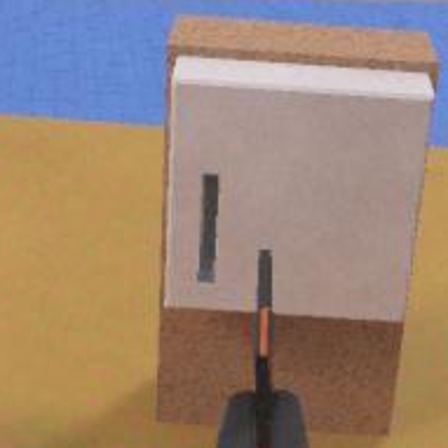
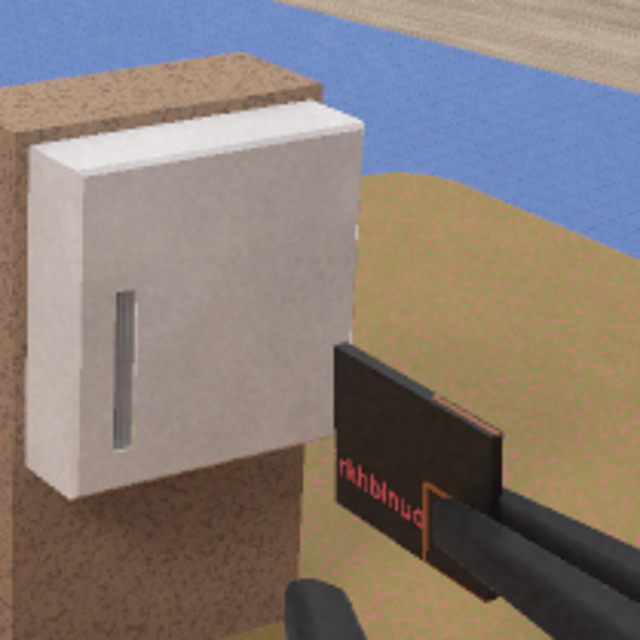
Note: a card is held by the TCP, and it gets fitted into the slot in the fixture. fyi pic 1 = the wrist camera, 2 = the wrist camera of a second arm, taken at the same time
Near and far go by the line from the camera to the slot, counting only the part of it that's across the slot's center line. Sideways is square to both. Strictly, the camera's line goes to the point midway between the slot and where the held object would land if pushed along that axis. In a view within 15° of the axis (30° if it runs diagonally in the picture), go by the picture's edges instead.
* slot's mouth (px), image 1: (208, 230)
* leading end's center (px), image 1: (266, 308)
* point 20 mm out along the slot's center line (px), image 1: (201, 277)
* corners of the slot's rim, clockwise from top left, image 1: (203, 174), (219, 175), (213, 284), (198, 283)
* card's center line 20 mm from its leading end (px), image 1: (264, 374)
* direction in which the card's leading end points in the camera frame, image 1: [0.00, -0.45, 0.89]
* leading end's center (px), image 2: (339, 422)
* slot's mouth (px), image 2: (125, 371)
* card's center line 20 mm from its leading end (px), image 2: (433, 481)
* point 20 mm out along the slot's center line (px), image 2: (200, 420)
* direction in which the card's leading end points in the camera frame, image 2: [-0.47, -0.31, 0.83]
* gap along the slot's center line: 35.6 mm
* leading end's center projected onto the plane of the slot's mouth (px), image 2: (195, 336)
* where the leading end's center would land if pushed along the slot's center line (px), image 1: (270, 220)

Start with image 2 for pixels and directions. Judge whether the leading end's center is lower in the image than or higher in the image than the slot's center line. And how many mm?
10.1 mm higher

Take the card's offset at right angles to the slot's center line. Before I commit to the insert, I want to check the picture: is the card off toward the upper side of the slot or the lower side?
It's off toward the upper side in the picture.

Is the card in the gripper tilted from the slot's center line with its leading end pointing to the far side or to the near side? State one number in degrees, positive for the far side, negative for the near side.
-1

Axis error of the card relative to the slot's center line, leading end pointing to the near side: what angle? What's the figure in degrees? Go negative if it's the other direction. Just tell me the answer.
1

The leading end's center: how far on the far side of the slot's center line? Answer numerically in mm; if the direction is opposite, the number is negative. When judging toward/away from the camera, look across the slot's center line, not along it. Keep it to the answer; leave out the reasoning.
7.9

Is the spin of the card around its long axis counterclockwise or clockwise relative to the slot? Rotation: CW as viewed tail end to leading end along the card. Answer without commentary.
counterclockwise

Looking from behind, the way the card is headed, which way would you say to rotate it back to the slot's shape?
Clockwise.

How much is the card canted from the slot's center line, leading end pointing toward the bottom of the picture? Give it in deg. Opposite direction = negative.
-1

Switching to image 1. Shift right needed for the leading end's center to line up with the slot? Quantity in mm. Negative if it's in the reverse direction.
-12.3

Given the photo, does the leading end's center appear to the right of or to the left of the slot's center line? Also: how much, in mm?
12.3 mm right
